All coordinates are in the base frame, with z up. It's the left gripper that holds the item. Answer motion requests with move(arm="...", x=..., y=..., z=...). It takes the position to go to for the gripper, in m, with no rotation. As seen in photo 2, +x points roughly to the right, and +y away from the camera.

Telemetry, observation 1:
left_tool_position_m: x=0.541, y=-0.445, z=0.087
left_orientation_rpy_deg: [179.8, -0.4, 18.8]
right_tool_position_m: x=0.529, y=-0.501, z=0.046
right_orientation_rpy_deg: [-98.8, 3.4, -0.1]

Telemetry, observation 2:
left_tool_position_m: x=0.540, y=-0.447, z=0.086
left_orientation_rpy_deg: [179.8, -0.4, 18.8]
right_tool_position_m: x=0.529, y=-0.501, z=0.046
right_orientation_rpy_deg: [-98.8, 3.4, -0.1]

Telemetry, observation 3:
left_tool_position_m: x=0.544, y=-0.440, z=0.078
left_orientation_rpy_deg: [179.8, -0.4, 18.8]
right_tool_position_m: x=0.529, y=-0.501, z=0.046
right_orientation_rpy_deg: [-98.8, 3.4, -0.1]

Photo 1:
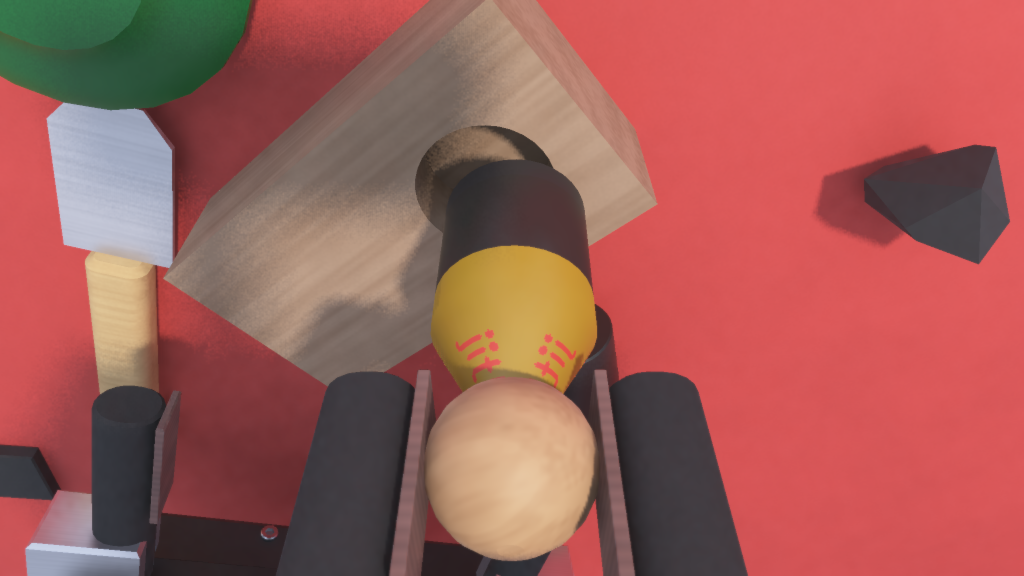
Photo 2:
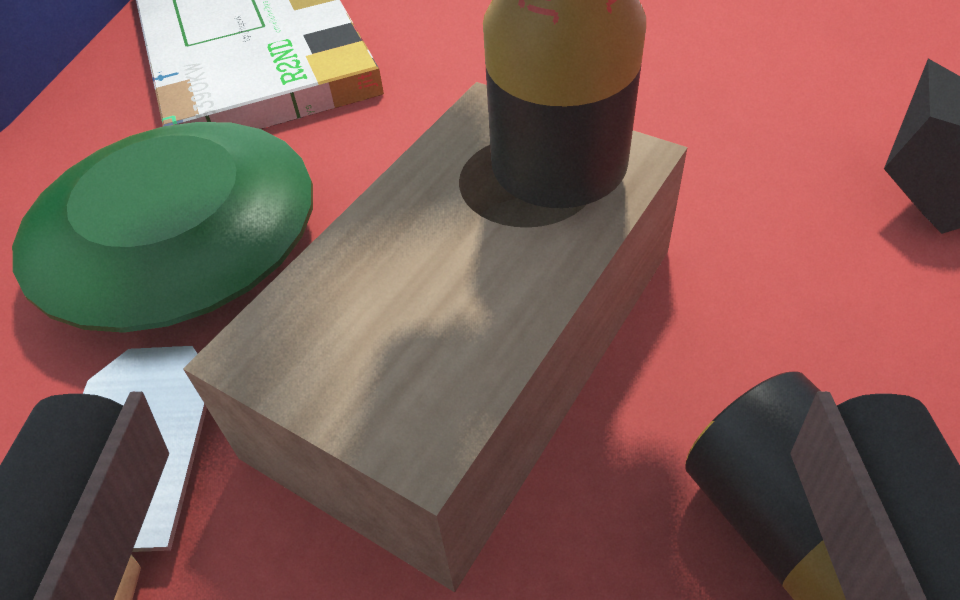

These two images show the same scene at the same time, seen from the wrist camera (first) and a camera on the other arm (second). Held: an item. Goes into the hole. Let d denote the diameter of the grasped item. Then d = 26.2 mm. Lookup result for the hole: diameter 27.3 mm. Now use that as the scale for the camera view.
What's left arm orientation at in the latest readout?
[179.8, -0.4, 18.8]

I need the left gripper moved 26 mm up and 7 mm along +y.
move(arm="left", x=0.544, y=-0.433, z=0.104)

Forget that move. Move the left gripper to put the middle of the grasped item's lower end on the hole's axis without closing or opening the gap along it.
move(arm="left", x=0.538, y=-0.439, z=0.078)
